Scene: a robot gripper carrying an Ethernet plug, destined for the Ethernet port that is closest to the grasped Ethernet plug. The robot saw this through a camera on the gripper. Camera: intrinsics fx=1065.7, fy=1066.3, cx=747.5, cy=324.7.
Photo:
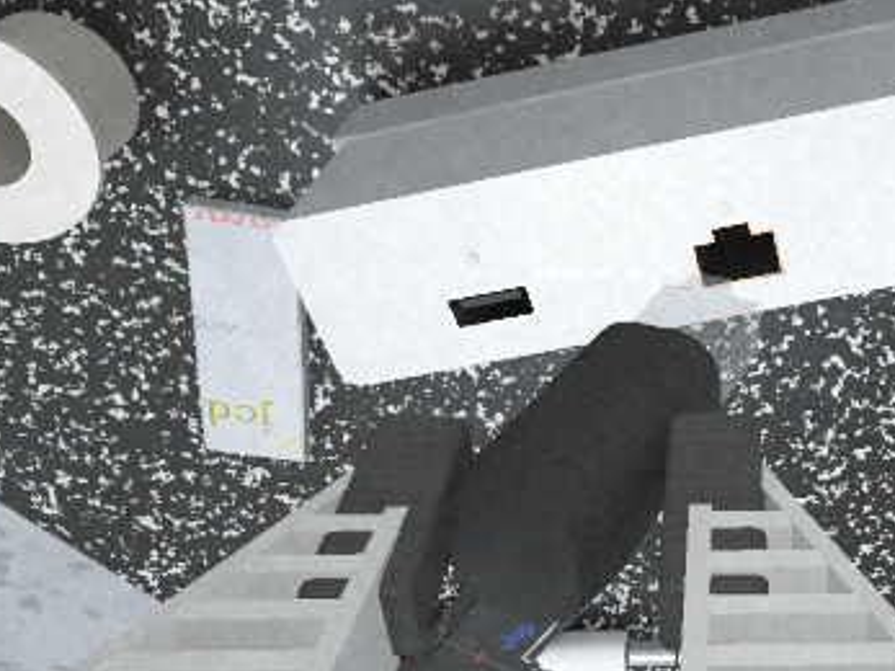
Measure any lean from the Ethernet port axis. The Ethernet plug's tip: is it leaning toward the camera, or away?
away

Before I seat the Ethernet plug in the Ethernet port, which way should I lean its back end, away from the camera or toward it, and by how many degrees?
Away from the camera, by 2 degrees.

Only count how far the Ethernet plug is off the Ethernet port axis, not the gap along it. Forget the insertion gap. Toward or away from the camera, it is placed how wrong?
Too much toward the camera

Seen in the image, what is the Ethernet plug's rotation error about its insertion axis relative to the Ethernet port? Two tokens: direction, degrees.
clockwise 12

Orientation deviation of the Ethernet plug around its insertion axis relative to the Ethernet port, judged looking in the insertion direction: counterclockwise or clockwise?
clockwise

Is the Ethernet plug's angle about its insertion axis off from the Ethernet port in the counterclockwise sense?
No.

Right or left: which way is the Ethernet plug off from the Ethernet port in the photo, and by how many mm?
Left, 3.2 mm

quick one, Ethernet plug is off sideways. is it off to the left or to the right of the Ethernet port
to the left

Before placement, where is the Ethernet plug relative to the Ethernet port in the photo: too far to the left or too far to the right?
It's too far to the left.

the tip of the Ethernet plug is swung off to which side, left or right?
right
